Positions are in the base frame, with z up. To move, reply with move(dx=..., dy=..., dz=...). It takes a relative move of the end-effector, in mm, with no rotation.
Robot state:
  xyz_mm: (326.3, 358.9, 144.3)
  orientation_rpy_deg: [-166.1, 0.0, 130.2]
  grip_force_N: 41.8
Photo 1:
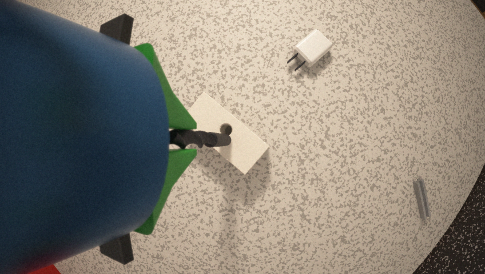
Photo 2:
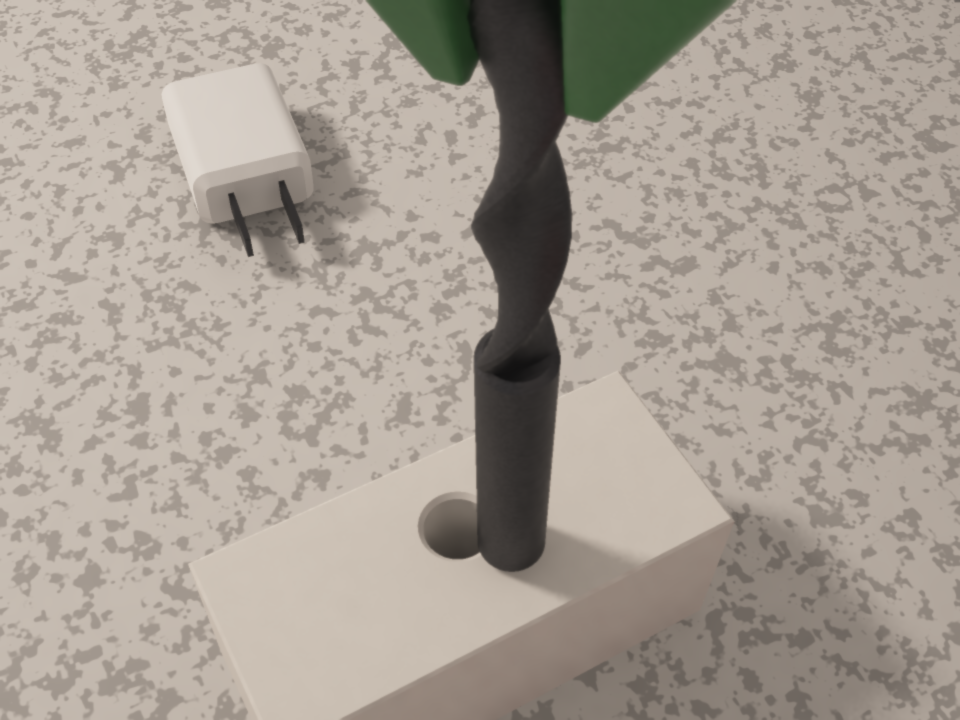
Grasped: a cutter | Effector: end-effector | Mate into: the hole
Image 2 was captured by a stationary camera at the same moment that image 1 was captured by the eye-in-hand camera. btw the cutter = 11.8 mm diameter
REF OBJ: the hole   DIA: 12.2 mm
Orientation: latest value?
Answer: [-166.1, 0.0, 130.2]
